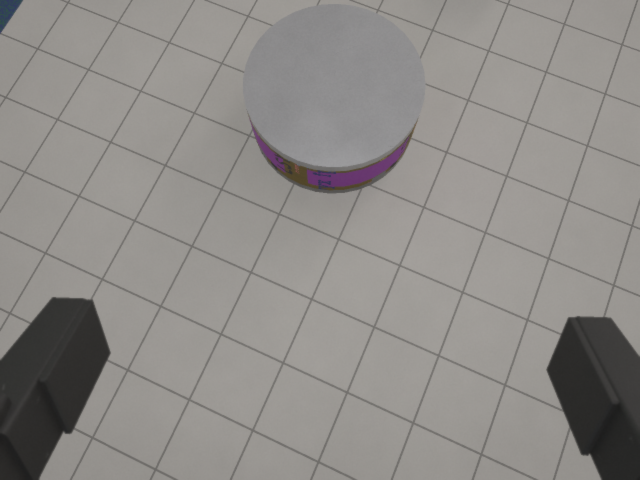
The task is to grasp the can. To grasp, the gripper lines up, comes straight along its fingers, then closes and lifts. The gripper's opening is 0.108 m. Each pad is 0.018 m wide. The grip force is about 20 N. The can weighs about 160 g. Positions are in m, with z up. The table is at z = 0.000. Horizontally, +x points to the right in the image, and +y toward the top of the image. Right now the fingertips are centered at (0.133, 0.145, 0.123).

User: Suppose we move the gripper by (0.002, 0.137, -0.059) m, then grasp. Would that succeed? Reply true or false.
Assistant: false

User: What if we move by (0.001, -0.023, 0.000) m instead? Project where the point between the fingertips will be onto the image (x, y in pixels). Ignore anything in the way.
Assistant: (330, 439)

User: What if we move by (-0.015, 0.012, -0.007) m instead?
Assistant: (267, 291)
